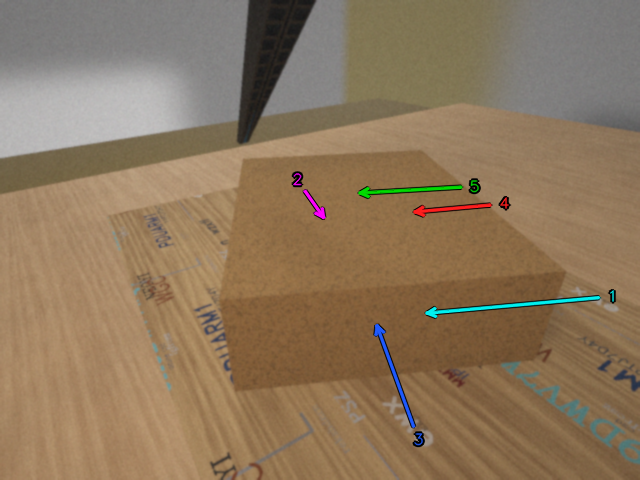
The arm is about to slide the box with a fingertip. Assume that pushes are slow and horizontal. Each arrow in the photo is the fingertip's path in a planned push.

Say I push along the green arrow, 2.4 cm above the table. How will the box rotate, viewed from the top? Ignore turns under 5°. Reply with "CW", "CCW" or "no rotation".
CCW

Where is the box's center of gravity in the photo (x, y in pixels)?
(355, 236)
